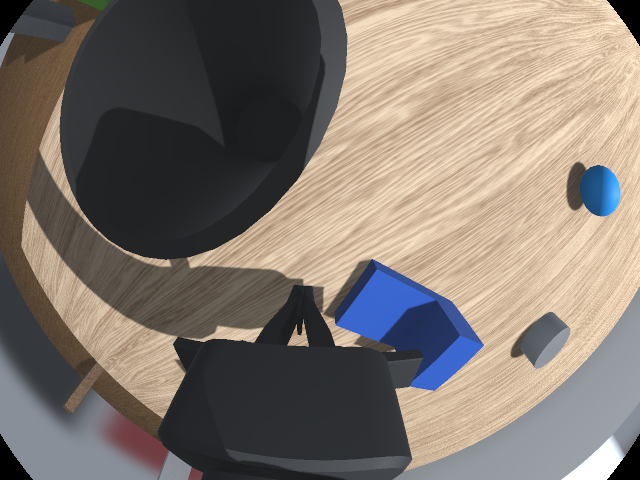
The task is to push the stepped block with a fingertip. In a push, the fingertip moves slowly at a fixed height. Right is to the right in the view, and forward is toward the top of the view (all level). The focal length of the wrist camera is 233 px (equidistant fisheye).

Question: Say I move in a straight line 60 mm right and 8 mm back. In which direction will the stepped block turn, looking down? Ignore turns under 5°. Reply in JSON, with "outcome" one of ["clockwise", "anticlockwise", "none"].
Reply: {"outcome": "clockwise"}
